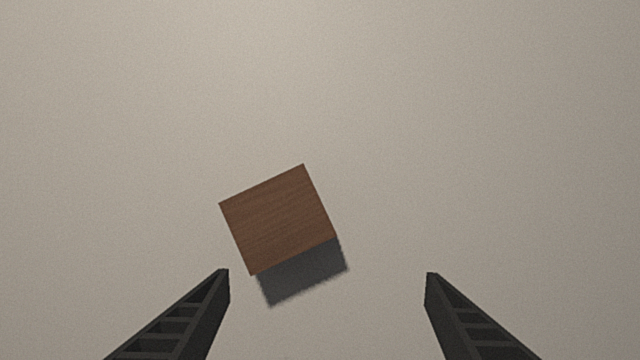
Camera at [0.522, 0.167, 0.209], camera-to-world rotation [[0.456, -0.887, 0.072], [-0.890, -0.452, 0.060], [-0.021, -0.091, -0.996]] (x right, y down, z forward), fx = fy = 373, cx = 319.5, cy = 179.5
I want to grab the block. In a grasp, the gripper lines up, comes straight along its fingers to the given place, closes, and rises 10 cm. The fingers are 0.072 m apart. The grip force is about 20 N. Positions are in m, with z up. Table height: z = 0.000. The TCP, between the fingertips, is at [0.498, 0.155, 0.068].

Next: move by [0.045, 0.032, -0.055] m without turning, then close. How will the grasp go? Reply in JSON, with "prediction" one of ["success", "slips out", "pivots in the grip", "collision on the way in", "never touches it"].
{"prediction": "slips out"}
